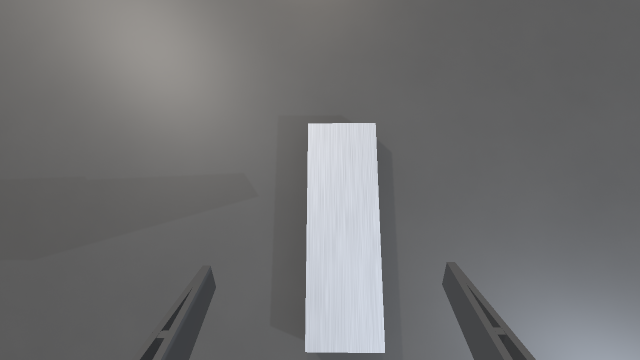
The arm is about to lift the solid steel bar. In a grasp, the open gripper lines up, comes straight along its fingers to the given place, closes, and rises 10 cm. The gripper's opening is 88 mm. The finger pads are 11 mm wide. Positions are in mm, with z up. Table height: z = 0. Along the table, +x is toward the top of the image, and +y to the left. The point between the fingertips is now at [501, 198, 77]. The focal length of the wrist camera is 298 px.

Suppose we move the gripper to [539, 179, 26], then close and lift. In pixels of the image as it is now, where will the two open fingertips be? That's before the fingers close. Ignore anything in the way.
[285, 200] and [438, 197]

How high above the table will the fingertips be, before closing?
26 mm

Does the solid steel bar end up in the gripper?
No.

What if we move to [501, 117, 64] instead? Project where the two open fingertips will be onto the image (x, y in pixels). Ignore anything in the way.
[415, 274] and [628, 271]

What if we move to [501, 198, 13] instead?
[253, 267] and [402, 264]

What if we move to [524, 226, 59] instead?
[172, 221] and [363, 218]

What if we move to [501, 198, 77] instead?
[213, 276] and [444, 273]

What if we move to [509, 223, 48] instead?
[186, 254] and [367, 252]

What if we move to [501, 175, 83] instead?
[270, 278] and [514, 274]

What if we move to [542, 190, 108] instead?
[212, 148] and [496, 141]
